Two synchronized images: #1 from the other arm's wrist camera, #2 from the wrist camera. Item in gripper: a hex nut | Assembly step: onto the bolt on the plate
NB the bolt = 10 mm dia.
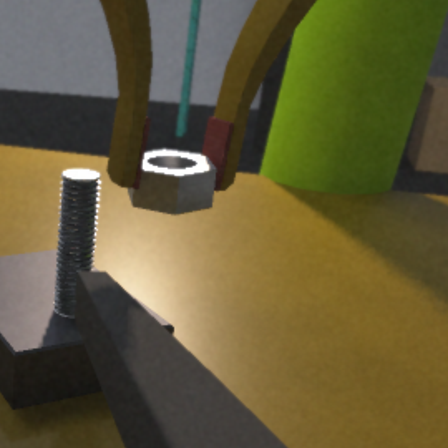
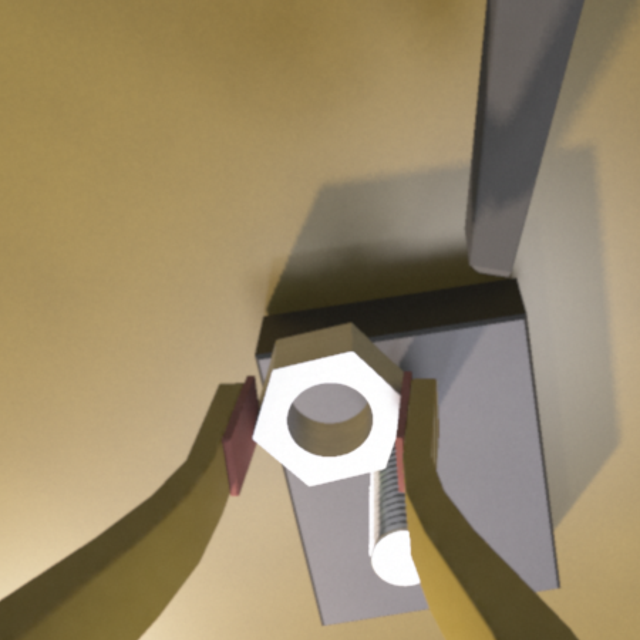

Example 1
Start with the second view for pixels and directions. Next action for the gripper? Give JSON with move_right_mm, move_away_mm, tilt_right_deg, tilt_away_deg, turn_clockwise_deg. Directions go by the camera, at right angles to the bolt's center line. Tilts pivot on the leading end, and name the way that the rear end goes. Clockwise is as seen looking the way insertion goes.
{"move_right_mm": 10.1, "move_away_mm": 27.7, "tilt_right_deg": -2, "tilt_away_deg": 1, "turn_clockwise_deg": 0}
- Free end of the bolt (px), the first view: [81, 174]
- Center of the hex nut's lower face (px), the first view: [168, 200]
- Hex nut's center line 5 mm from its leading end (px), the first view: [170, 178]
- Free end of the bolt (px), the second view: [405, 558]
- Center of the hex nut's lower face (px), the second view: [330, 386]
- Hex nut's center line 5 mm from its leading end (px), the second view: [330, 406]
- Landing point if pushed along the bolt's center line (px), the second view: [330, 381]
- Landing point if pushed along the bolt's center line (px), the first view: [167, 206]
